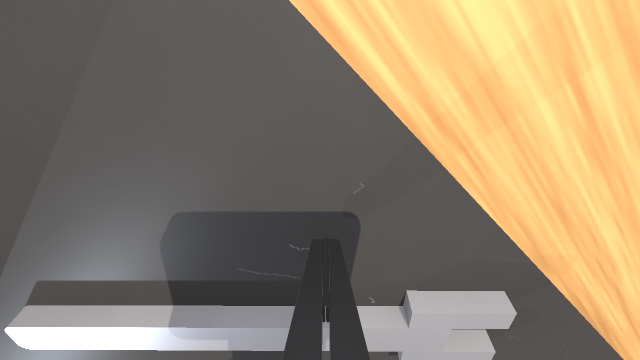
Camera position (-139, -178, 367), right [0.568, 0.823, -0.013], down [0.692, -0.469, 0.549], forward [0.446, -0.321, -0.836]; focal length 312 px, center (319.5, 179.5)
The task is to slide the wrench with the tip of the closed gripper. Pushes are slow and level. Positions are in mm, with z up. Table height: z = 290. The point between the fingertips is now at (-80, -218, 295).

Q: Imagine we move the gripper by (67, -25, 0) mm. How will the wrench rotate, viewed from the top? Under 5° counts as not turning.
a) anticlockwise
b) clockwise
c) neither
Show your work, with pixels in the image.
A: The push goes from (325, 244) to (364, 358).
In the image, it goes mostly down.
The center of mass is at (277, 328).
The push's line passes right of the center of mass.
Pushing down, right of the center of mass, turns it clockwise.
Answer: b
